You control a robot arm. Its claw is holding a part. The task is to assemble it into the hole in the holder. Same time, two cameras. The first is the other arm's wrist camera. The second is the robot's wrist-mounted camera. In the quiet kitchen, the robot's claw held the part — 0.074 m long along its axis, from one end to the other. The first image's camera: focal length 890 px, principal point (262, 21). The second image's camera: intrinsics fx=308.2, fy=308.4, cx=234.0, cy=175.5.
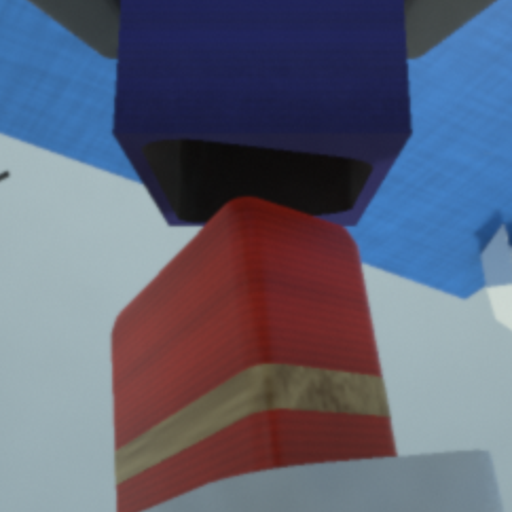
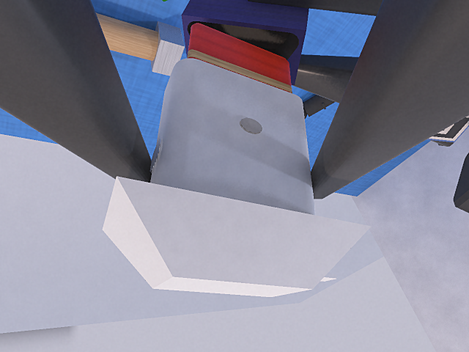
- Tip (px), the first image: (235, 268)
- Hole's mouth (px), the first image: (262, 190)
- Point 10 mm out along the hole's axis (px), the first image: (262, 301)
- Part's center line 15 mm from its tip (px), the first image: (255, 447)
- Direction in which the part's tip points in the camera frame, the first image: [-0.13, -0.84, 0.54]
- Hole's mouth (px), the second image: (241, 52)
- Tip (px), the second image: (235, 57)
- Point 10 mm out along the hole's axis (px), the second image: (236, 69)
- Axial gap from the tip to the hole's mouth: 0.0070 m
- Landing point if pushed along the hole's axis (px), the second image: (239, 45)
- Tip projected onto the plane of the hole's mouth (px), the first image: (236, 192)
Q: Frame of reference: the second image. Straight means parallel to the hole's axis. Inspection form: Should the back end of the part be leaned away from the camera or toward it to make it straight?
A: The back end should be leaned 4° toward the camera.
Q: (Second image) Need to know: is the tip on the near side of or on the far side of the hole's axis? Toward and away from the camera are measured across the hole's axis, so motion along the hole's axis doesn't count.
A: Near side
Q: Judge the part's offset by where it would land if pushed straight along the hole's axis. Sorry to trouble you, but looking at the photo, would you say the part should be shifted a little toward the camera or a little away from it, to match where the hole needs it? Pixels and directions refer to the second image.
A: away
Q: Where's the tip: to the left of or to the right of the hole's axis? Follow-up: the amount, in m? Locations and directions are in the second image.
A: Left, 0.0015 m
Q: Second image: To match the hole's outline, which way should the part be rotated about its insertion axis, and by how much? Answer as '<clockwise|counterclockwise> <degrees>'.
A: counterclockwise 25
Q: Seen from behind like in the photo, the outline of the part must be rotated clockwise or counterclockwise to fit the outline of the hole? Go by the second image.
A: counterclockwise
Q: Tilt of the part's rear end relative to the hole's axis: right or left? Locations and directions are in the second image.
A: Right
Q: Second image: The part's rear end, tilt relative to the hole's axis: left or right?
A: Right
